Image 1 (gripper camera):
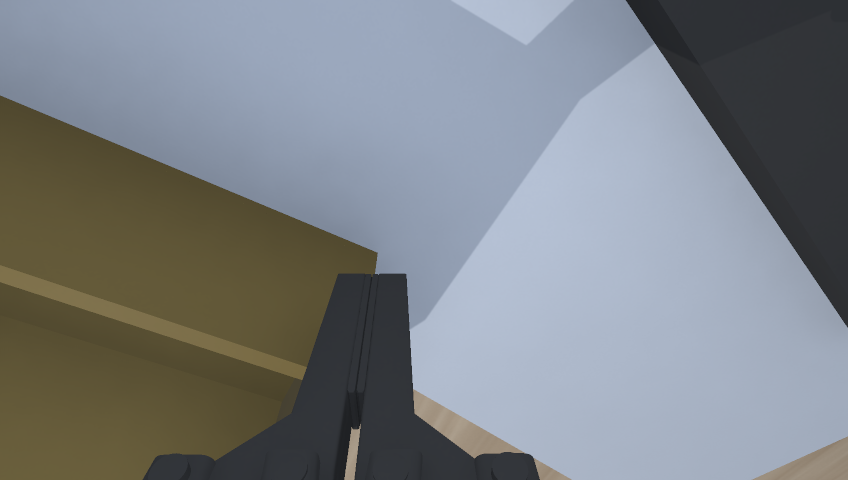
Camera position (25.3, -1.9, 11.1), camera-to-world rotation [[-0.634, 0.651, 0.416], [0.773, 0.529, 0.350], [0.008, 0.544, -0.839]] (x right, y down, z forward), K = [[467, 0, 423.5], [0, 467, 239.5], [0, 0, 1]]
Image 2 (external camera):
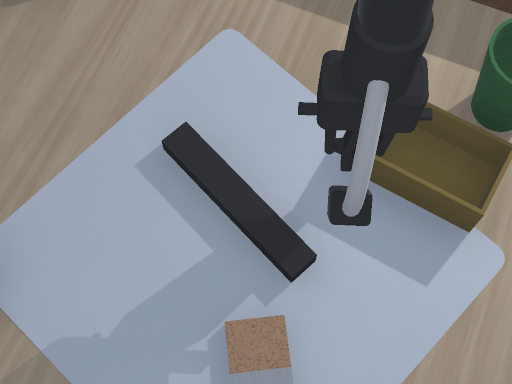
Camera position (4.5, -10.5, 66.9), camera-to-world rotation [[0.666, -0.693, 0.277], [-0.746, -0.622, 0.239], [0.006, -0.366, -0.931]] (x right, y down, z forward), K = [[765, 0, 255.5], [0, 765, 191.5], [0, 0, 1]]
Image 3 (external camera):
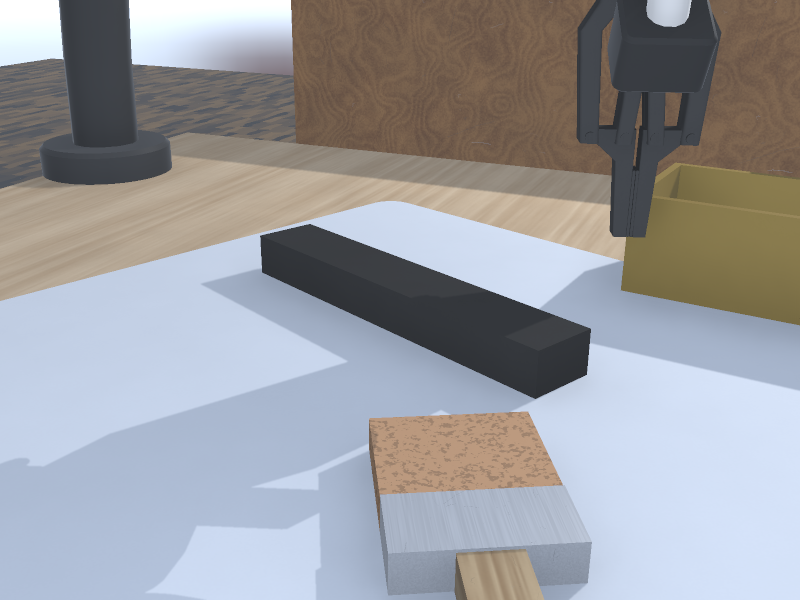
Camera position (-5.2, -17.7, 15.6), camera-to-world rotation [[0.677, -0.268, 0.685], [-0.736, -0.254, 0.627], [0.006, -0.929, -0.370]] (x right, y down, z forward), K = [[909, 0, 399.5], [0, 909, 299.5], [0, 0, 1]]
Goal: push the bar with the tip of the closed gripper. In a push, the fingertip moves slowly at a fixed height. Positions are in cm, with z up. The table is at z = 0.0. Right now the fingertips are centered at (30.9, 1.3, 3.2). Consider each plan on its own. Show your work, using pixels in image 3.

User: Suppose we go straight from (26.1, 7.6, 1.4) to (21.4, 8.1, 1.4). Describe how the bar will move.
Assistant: Center of mass: (403, 296)
Path: (451, 264) to (374, 287)
Looking along the push, its line passes 0.8 cm right of the center of mass.
Pushing on the right turns it counterclockwise.
Answer: It slides, and turns counterclockwise by about 20° (seen from above).

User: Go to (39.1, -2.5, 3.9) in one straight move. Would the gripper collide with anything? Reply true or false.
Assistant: Path of the gripper's tip: (627, 233) to (783, 199)
Height above the table: 3.2 cm to 3.9 cm
After 0.4 cm, a finger hits the tray at (654, 197).
Answer: true

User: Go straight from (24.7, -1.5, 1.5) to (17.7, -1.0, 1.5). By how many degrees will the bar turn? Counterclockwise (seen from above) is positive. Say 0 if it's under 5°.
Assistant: Center of mass: (403, 296)
Path: (606, 324) to (490, 378)
Looking along the push, its line passes 8.6 cm left of the center of mass.
Pushing on the left turns it clockwise.
Answer: -27
